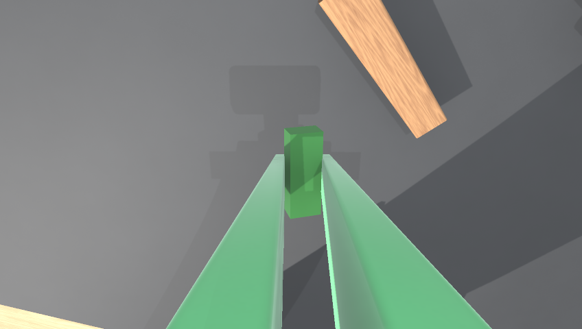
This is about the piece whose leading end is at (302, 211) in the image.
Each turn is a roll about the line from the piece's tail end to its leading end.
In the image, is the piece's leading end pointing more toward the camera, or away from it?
away
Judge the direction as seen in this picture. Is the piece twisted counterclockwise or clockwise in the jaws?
counterclockwise
